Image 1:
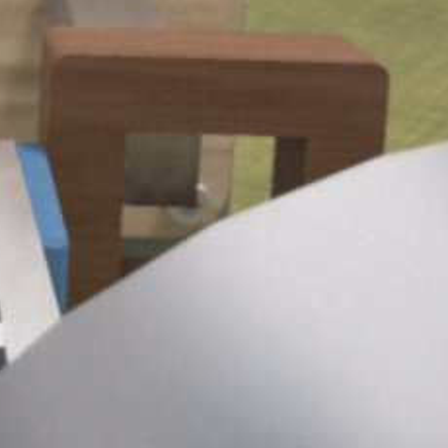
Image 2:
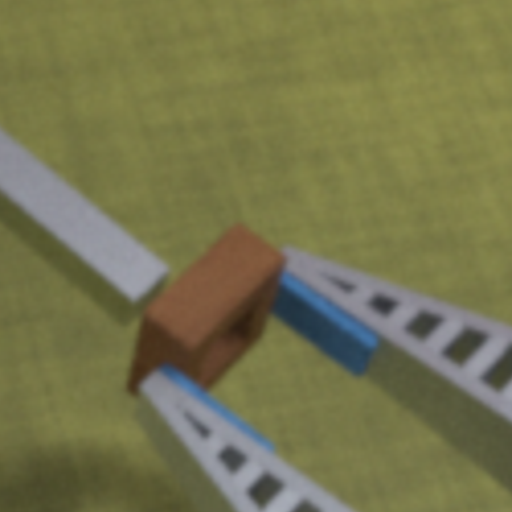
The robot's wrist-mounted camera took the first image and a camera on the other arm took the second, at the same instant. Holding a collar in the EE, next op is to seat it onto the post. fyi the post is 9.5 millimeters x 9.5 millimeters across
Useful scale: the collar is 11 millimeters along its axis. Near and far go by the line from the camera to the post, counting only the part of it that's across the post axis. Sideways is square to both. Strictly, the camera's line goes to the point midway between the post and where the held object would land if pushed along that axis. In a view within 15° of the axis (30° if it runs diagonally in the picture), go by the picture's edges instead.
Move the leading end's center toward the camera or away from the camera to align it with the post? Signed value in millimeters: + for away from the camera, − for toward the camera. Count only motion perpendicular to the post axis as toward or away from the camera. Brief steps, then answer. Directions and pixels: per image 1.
Image 1: leading end at (189, 179), post at (147, 156)
Image 2: leading end at (180, 307), post at (147, 298)
Let g be the gap along the axis, d the offset away from image 1's camera, and s the offset to the right in image 1
s ≈ 2.8 mm
In image 1 it looks 3.0 mm out along the axis: 0.37 g + 0.93 d - 0.02 s = 3.0
In image 2 it looks 5.4 mm out along the axis: 0.97 g + 0.23 d + 0.03 s = 5.4
Solving: g = 5.2 mm, d = 1.2 mm
Final answer: -1.2
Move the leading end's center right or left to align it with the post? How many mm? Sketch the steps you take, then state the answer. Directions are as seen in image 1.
Leading end at (189, 179), post at (147, 156)
Gap along the axis ≈ 5.2 mm
Pushed straight on, it lands at (180, 158)
Its miss has a component of 30.8 px right
Scale that way ≈ 11.14 px/mm
Offset = 30.8 / 11.14 = 2.8 mm
Final answer: left, 2.8 mm
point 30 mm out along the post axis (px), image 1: (197, 304)
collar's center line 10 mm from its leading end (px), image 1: (209, 217)
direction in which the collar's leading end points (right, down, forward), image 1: [0.01, -0.16, 0.99]
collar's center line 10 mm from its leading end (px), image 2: (224, 340)
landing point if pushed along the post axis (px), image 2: (158, 288)
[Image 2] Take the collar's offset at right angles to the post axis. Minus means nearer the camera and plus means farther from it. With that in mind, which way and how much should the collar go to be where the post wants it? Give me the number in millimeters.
-1.6 mm
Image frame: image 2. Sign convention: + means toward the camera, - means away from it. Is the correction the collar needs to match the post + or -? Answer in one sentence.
The correction is +.
